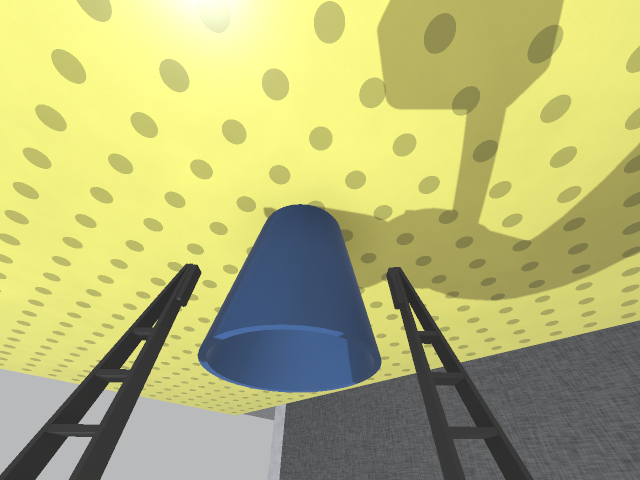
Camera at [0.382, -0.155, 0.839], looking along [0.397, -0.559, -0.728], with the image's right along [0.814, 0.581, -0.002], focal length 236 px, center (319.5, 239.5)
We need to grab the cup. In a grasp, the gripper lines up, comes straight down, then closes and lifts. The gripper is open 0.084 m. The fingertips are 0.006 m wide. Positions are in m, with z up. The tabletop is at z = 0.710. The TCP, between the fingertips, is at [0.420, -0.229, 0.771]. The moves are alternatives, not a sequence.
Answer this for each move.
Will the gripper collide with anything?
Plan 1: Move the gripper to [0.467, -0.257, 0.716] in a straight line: Yes
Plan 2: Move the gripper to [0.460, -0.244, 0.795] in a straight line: Yes
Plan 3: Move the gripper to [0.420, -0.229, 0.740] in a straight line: No
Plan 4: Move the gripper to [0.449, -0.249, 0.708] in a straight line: Yes
